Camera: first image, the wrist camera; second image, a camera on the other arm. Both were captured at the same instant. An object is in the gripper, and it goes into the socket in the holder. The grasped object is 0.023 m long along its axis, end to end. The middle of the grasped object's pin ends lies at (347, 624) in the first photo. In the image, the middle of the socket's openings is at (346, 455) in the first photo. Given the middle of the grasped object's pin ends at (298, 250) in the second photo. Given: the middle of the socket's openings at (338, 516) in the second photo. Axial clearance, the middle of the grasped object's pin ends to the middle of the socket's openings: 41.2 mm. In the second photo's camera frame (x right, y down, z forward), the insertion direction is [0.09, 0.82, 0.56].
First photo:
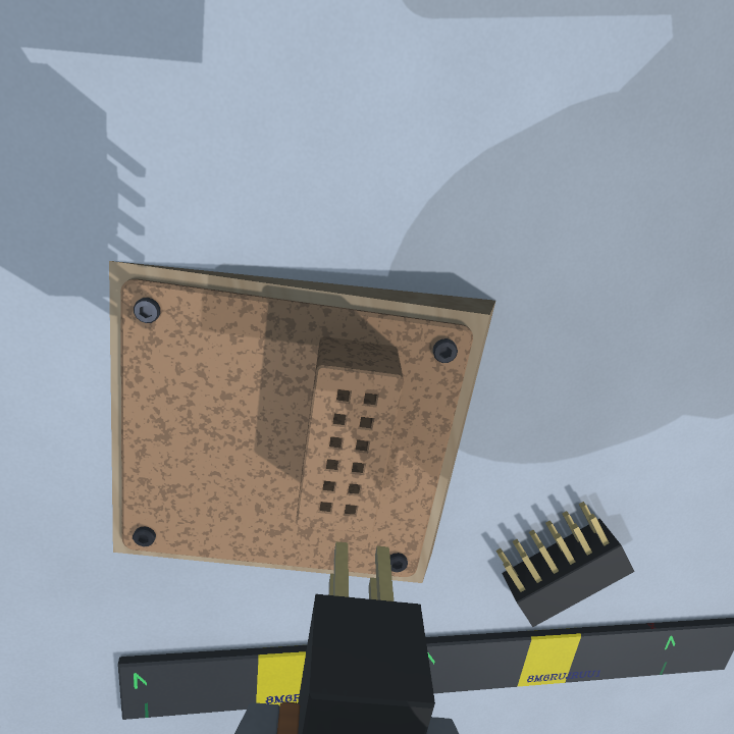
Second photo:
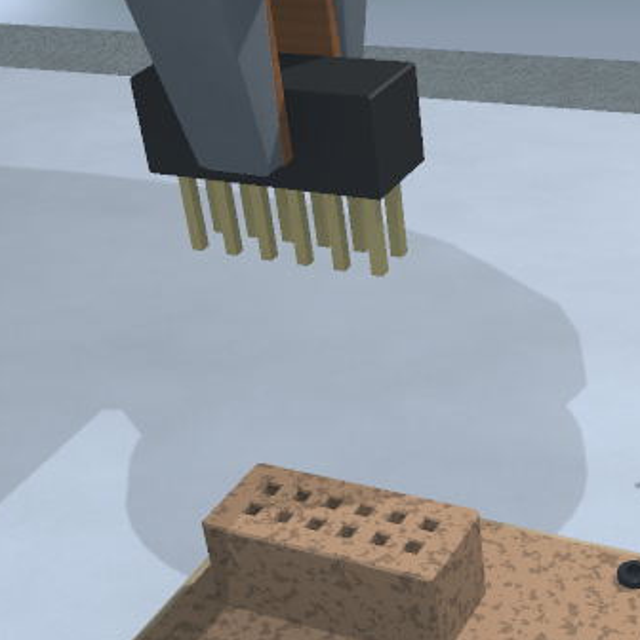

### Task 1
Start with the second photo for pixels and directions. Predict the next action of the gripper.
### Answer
It's lined up and straight, so guide it straight in.
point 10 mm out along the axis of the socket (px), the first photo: (346, 486)
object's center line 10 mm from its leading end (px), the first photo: (347, 692)
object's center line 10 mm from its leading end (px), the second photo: (286, 175)
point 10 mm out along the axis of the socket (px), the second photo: (329, 457)
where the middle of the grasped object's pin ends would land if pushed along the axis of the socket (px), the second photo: (338, 516)
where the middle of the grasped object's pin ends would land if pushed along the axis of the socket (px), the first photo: (347, 455)
